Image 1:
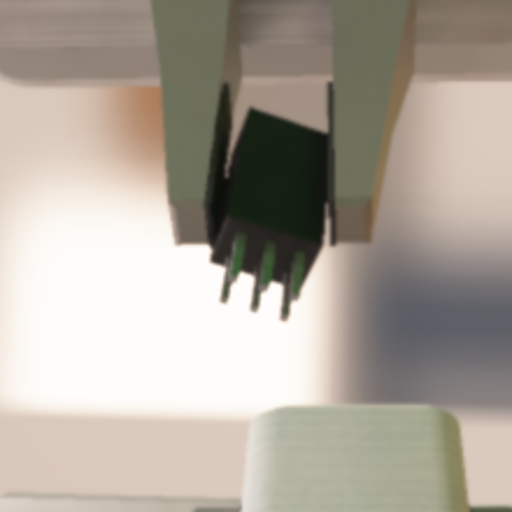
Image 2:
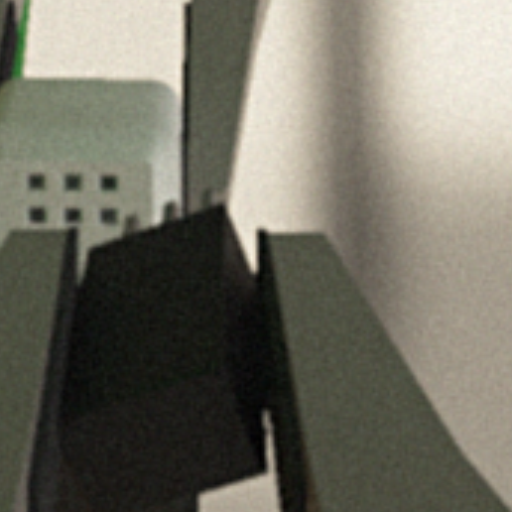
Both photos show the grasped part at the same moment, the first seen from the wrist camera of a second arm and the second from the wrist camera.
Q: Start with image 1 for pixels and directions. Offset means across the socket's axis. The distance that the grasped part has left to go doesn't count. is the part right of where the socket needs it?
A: no
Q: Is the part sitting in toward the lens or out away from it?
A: in
